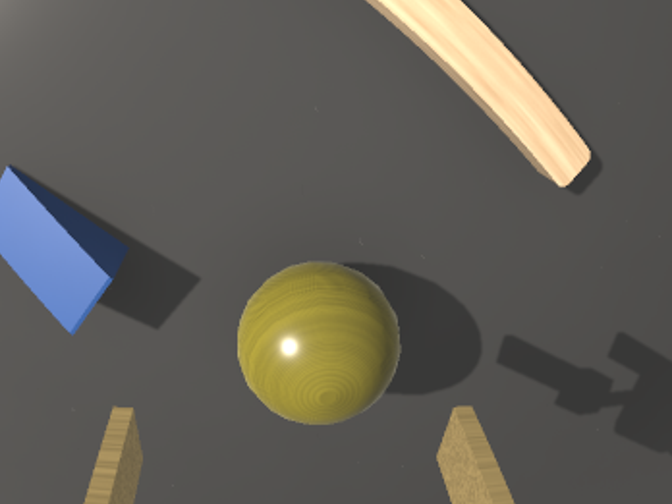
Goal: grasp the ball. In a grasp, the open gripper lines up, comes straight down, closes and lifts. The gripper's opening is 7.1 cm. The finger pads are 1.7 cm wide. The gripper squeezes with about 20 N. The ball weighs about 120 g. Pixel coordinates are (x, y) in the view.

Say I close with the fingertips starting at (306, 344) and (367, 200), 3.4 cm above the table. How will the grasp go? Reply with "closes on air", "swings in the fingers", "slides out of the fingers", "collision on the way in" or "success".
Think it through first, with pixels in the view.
Way in: a finger hits the ball at (324, 405).
Answer: collision on the way in
